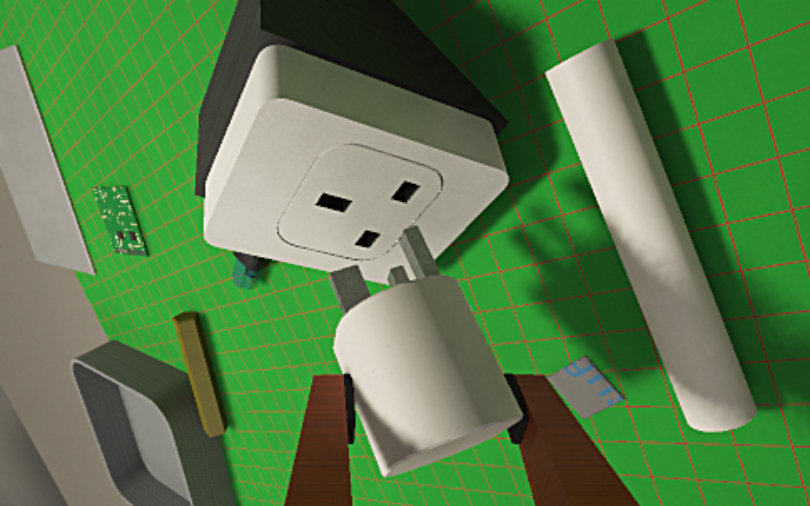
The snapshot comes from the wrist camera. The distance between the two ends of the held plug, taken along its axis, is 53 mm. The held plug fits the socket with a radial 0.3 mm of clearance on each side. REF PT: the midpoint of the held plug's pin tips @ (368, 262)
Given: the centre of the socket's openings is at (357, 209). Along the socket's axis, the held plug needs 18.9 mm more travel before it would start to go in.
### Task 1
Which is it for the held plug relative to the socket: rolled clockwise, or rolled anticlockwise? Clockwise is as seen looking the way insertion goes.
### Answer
Anticlockwise
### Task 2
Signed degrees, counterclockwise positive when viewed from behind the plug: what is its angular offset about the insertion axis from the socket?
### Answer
+25
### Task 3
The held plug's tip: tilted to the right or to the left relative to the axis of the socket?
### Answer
Left
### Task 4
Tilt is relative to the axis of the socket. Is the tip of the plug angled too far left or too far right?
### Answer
Too far left
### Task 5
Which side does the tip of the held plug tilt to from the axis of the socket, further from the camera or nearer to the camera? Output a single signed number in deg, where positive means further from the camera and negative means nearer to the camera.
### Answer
-12
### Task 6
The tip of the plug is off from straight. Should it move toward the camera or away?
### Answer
away
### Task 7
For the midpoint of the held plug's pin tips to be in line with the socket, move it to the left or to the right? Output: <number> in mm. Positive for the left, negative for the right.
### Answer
1.1
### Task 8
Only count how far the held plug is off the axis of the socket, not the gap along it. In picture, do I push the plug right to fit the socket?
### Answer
No
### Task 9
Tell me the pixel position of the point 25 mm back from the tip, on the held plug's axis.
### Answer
(404, 344)
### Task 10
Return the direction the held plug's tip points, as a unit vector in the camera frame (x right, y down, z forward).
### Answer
[-0.34, -0.88, 0.35]
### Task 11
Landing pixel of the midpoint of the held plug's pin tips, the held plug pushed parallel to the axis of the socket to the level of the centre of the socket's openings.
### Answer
(361, 210)
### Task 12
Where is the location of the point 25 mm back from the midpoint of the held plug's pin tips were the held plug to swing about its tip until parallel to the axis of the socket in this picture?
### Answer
(379, 342)
